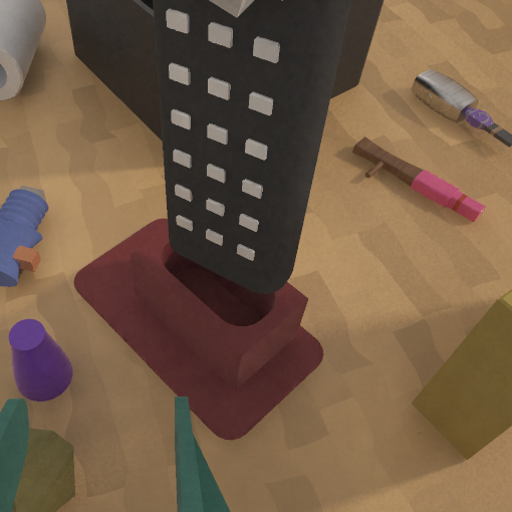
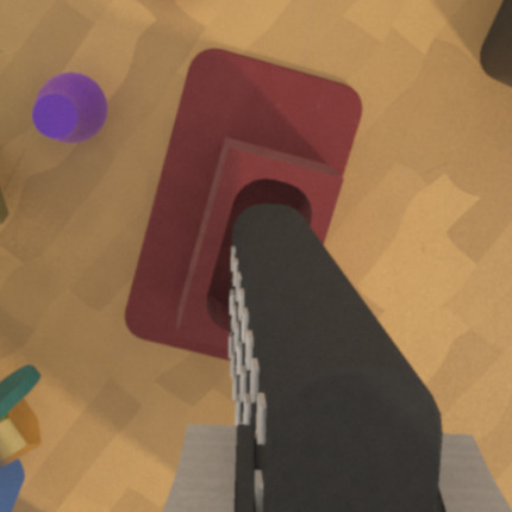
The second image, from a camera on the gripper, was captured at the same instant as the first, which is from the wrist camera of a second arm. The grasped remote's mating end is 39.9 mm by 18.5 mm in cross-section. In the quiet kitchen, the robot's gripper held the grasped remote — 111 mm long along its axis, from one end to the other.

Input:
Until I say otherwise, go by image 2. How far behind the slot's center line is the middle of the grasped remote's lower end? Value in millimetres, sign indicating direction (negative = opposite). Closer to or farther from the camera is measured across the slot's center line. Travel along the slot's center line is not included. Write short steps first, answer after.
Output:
Image 2: tip at (268,283), slot at (258,259)
Image 1: tip at (229,253), slot at (216,275)
Let g be the gap along the axis, d the offset away from image 2's camera, and s the offset to the right in image 2
s ≈ 0.6 mm
In image 2 it looks 6.5 mm out along the axis: 0.27 g + 0.96 d - 0.01 s = 6.5
In image 1 it looks 7.3 mm out along the axis: 0.59 g - 0.13 d + 0.8 s = 7.3
Solving: g = 12.3 mm, d = 3.3 mm
So: 3.3

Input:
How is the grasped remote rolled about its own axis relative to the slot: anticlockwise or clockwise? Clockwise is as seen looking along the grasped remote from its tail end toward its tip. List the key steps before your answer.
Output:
Across its tip, its midline runs from (233,283) to (303,284)
Matched to the slot, that would run from (234,275) to (302,292)
So it's rolled about 14° anticlockwise
So: anticlockwise

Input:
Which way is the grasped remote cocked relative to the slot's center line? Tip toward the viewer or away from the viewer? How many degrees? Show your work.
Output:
Tip at (268,283)
50 mm back along its center line: (290,353)
If it were straight, that would be at (291,362)
The difference has a component of 8.8 px toward the viewer
At about 5.1 px/mm, that's 8.8 / 5.1 = 1.7 mm
Its tail end leans asin(1.7 / 50) = 2° that way, so its tip points away from the viewer
So: away, 2°
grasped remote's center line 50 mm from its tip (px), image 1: (238,122)
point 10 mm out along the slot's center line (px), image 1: (218,257)
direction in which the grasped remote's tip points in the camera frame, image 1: [0.04, 0.60, 0.80]
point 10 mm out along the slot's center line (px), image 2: (261,269)
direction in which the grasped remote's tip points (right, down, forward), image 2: [-0.04, -0.17, 0.99]
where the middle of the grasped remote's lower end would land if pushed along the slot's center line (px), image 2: (264,270)
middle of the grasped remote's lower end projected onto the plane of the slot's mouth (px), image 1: (226,276)
